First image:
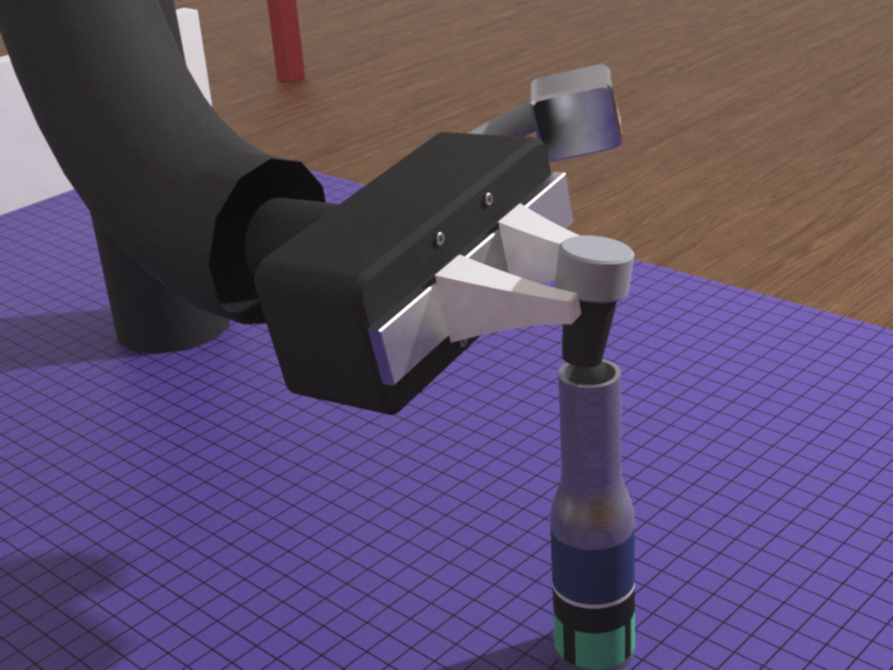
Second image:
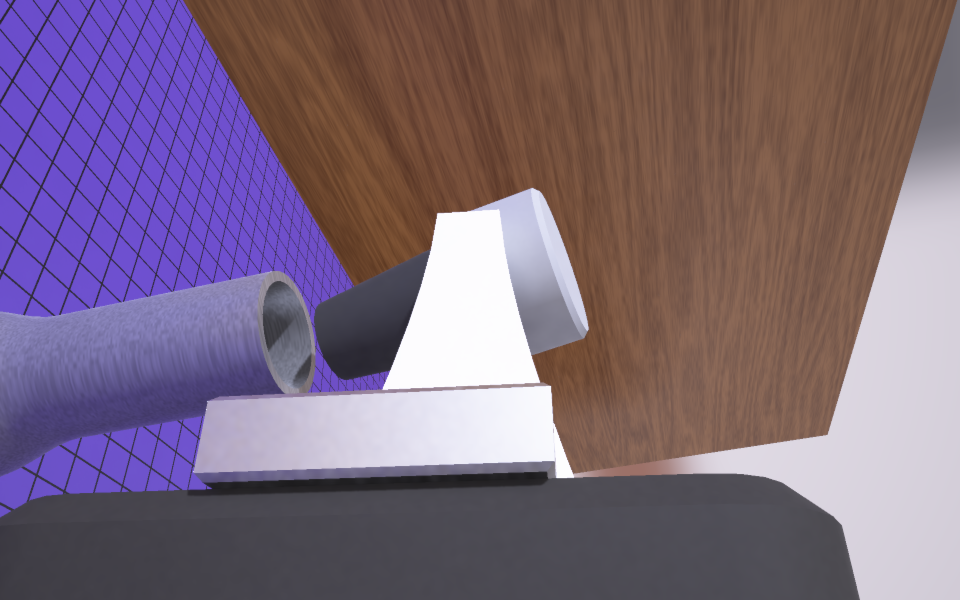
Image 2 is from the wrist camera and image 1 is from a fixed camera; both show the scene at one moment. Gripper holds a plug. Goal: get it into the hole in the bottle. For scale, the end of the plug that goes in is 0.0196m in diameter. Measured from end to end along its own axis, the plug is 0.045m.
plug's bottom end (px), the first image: (581, 358)
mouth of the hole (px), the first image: (589, 372)
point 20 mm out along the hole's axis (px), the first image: (588, 325)
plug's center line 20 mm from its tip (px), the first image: (588, 310)
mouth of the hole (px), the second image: (288, 334)
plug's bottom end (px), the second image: (335, 340)
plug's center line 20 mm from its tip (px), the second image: (433, 306)
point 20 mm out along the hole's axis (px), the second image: (392, 314)
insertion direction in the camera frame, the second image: [-0.97, 0.19, 0.15]
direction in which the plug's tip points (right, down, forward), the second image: [-0.93, 0.32, 0.20]
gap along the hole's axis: 7.5 mm
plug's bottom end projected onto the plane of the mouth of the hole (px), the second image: (297, 348)
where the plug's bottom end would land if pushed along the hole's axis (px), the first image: (582, 376)
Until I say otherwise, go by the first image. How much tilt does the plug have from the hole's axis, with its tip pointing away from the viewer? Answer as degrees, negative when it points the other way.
-3
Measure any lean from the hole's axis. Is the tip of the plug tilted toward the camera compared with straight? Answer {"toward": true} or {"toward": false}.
{"toward": true}
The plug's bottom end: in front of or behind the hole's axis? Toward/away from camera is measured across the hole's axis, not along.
in front
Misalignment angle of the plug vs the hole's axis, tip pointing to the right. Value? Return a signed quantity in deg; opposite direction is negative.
-8
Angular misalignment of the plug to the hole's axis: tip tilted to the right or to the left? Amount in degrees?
8° left
